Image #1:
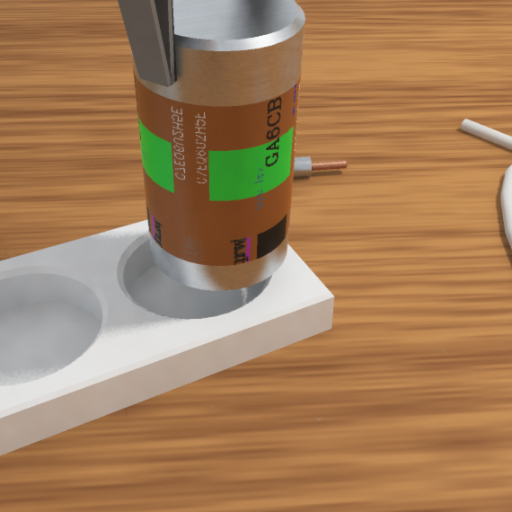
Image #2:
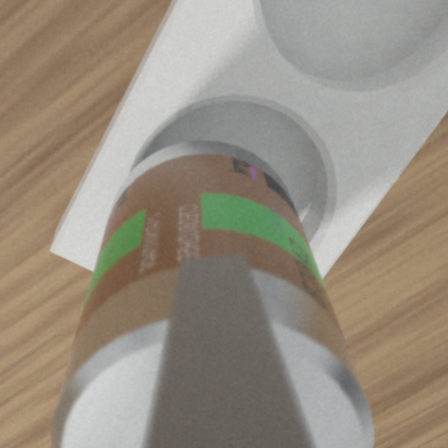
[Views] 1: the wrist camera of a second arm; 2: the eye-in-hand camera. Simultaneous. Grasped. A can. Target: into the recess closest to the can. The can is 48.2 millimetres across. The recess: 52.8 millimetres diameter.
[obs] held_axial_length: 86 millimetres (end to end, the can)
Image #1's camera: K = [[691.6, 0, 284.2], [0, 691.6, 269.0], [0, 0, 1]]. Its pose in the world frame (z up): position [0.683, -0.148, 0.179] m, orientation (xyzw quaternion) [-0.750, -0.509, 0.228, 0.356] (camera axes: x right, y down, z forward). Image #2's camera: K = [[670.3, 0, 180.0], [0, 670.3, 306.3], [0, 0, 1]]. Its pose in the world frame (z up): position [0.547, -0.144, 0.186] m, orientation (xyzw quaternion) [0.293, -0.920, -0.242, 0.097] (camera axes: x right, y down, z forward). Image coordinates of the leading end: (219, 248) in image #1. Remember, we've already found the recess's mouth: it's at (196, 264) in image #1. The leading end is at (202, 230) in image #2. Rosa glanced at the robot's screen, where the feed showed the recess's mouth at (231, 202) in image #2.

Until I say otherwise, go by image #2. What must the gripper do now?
Swing the can's rear end 2.6 degrees right, pivoting on its leading end. Move the can 8.9 mm right and 2.0 mm to the near side. Then push it straight in.
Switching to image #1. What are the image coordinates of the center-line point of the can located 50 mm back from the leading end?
(218, 123)
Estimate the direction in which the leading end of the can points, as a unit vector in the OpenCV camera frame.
[-0.06, 0.74, 0.67]
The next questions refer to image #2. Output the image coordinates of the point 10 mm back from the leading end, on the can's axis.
(203, 246)
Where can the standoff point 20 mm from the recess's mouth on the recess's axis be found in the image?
(239, 233)
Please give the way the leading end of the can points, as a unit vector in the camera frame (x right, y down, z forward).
[0.01, -0.50, 0.87]
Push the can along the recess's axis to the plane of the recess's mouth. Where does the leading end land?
(200, 216)
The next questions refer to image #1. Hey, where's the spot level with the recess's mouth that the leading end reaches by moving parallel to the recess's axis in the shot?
(220, 267)
